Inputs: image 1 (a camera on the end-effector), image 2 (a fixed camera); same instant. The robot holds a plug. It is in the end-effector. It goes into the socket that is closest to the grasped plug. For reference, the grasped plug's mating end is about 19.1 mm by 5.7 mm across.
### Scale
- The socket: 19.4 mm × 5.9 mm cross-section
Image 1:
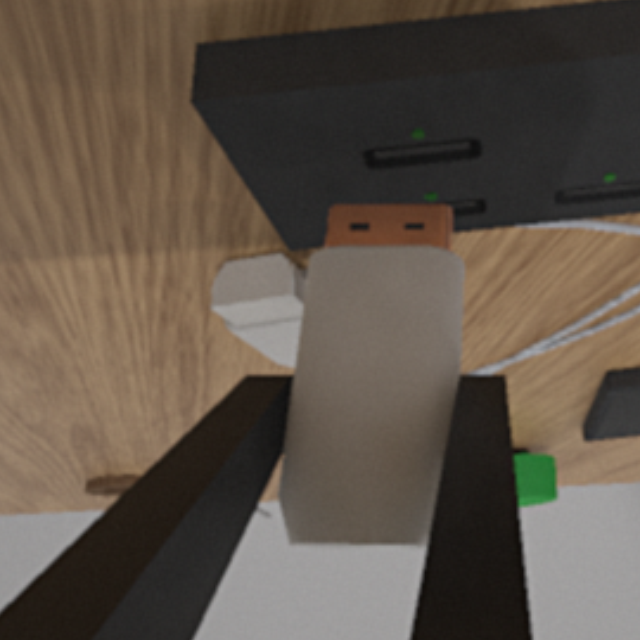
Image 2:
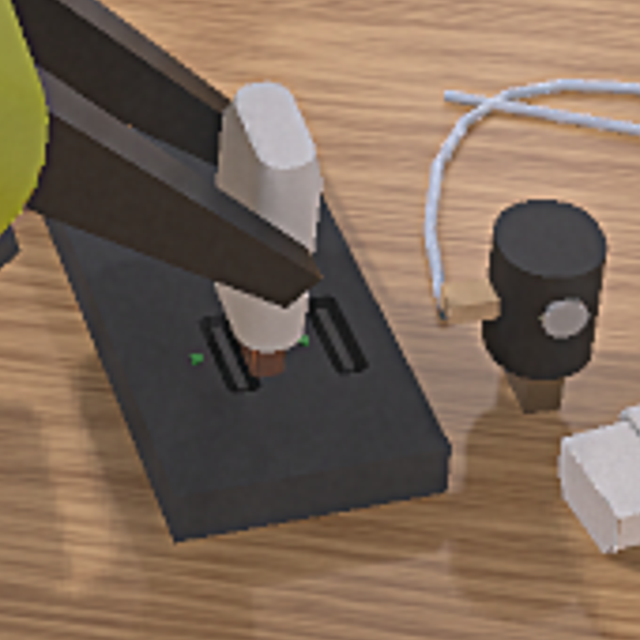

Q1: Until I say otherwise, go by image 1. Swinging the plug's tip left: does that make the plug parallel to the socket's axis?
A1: yes
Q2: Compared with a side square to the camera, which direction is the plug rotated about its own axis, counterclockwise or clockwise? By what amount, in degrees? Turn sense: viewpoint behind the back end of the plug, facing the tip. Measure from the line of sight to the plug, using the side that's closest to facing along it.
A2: 12 deg counterclockwise
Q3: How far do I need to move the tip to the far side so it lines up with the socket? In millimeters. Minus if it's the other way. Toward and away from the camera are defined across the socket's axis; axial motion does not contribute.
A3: -2.3
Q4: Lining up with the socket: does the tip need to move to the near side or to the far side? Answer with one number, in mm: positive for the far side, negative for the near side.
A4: -2.3
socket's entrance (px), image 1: (422, 154)
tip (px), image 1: (392, 212)
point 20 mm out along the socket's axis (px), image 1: (431, 264)
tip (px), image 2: (251, 333)
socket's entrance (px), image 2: (229, 353)
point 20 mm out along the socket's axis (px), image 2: (233, 264)
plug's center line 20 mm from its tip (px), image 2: (260, 252)
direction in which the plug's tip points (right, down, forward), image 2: [0.02, 0.70, 0.71]
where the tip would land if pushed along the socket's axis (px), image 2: (249, 374)
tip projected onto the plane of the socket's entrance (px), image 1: (389, 163)
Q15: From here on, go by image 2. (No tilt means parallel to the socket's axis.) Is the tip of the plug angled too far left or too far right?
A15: Too far left
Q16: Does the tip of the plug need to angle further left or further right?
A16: Further right
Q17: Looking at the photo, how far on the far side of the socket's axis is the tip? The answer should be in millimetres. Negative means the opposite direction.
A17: -4.8
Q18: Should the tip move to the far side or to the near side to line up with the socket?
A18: far side
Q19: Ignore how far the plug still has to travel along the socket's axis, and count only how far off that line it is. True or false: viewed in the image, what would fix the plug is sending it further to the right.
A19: False
